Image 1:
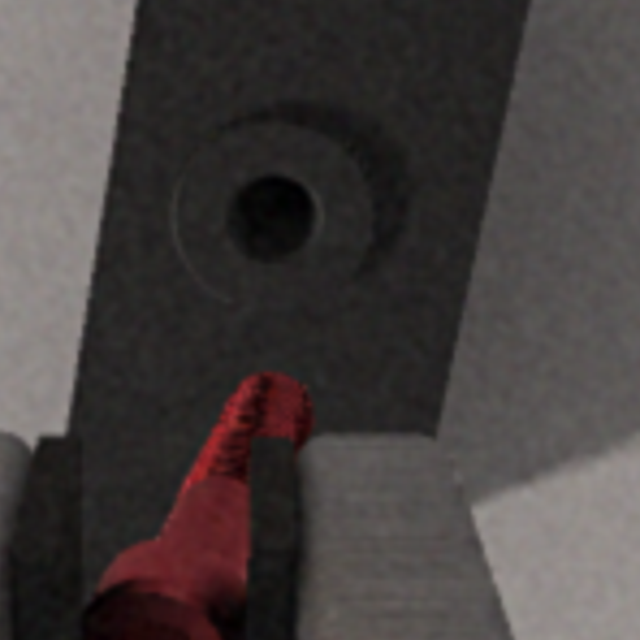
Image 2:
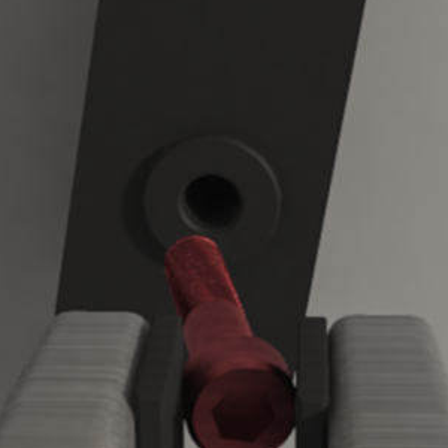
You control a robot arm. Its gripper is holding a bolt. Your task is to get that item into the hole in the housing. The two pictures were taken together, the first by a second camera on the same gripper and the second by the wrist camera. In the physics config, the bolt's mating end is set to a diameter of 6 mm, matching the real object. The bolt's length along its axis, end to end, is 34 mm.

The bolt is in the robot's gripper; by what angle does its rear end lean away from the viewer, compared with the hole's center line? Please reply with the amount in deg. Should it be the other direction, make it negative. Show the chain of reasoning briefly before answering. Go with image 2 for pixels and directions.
Tip at (193, 261)
30 mm back along its center line: (237, 394)
If it were straight, that would be at (161, 398)
The difference has a component of 15.9 px toward the viewer
At about 11.12 px/mm, that's 15.9 / 11.12 = 1.4 mm
Its rear end leans asin(1.4 / 30) = 3° that way, so its tip points away from the viewer
So: -3
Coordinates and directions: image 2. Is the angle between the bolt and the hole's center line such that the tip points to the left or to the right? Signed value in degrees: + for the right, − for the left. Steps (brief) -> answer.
Tip at (193, 261)
30 mm back along its center line: (237, 394)
If it were straight, that would be at (161, 398)
The difference has a component of 72.7 px to the right
At about 12.23 px/mm, that's 72.7 / 12.23 = 5.9 mm
Its rear end leans asin(5.9 / 30) = 11° that way, so its tip points to the left
So: -11
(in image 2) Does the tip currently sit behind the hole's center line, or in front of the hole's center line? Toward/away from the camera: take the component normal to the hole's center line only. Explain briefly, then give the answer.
Image 2: tip at (193, 261), hole at (210, 203)
Image 1: tip at (273, 409), hole at (274, 218)
Let g be the gap along the axis, d the offset away from image 2's camera, and s the offset to the right in image 2
s ≈ -0.5 mm
In image 2 it looks 6.1 mm out along the axis: 0.34 g + 0.94 d = 6.1
In image 1 it looks 13.1 mm out along the axis: 0.33 g - 0.91 d - 0.24 s = 13.1
Solving: g = 28.7 mm, d = -3.9 mm
So: in front
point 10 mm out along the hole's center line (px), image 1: (275, 261)
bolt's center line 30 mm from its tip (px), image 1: (169, 626)
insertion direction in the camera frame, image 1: [0.01, -0.29, 0.96]
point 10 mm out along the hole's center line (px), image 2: (204, 233)
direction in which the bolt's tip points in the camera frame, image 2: [-0.18, -0.26, 0.95]
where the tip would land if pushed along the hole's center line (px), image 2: (213, 172)
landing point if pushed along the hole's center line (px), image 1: (269, 263)
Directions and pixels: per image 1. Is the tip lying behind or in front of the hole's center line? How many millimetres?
behind, 3.9 mm
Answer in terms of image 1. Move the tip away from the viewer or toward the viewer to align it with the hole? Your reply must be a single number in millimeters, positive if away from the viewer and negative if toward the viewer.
-3.9
